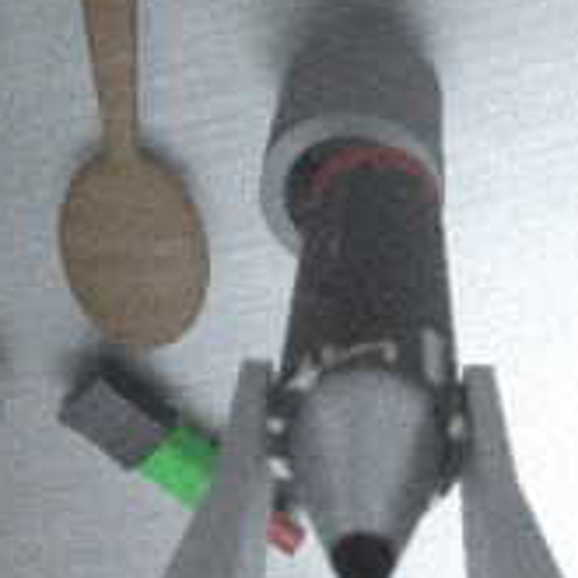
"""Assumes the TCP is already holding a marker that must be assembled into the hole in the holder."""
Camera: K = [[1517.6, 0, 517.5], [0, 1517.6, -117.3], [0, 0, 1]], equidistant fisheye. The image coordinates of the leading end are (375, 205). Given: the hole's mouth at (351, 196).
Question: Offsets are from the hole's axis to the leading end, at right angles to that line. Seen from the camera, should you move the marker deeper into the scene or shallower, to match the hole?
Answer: Deeper
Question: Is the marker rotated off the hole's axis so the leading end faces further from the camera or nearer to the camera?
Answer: Further
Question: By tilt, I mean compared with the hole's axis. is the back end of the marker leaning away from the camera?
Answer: no
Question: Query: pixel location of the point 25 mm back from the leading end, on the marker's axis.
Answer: (373, 263)
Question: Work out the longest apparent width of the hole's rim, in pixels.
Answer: 137
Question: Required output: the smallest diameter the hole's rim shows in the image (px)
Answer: 119
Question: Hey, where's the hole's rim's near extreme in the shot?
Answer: (356, 135)
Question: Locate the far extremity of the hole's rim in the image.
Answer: (346, 255)
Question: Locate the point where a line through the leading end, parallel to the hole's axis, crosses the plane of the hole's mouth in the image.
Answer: (378, 170)
